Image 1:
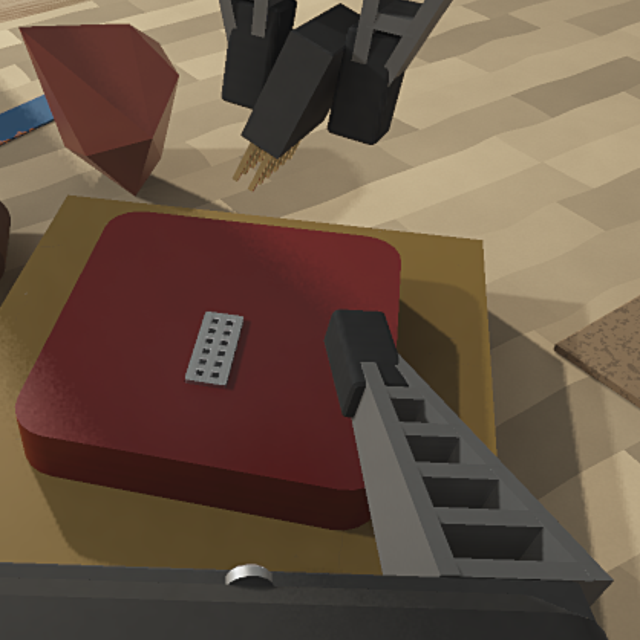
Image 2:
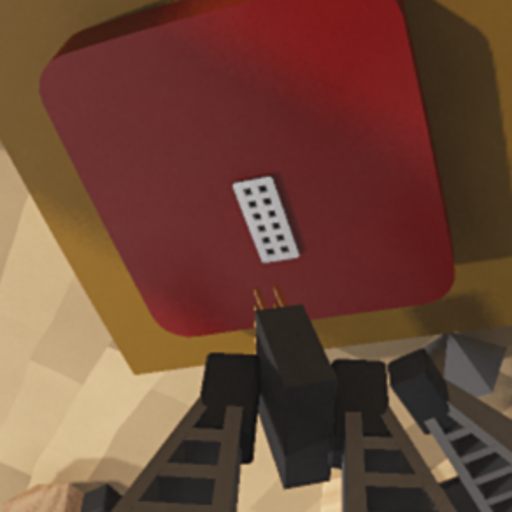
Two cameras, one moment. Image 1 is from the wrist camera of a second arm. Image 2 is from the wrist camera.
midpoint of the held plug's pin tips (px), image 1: [262, 168]
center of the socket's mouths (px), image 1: [215, 346]
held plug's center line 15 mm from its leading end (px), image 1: [297, 101]
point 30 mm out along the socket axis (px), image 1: [217, 238]
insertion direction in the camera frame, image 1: [0.05, 0.73, 0.69]
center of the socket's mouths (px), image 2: [266, 221]
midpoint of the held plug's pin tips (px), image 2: [266, 328]
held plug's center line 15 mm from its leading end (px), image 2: [286, 379]
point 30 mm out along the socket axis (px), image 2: [248, 309]
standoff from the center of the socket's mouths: 43.4 mm
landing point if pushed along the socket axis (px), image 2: [290, 194]
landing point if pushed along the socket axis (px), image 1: [252, 333]
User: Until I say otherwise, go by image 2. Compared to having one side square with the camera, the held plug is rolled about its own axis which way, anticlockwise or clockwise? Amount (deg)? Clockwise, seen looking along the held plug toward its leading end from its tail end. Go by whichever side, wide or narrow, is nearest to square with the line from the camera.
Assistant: 17.0° clockwise
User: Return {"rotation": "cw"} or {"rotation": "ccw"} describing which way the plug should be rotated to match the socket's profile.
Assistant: {"rotation": "ccw"}
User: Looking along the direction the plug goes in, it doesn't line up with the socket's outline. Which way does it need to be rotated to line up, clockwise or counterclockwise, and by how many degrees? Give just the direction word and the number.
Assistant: counterclockwise 17.7
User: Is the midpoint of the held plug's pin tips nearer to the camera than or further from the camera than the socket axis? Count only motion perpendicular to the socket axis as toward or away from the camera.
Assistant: nearer
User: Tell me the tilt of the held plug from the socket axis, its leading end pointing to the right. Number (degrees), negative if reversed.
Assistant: -18.3
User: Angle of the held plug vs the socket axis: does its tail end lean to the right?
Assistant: yes
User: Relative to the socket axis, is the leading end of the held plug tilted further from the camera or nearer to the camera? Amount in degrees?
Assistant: 11.1° further
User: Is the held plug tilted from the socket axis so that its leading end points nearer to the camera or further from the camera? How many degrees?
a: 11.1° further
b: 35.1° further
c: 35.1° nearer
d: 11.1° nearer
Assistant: a
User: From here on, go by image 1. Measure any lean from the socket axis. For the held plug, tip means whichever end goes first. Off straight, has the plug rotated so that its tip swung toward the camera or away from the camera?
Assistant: Away from the camera
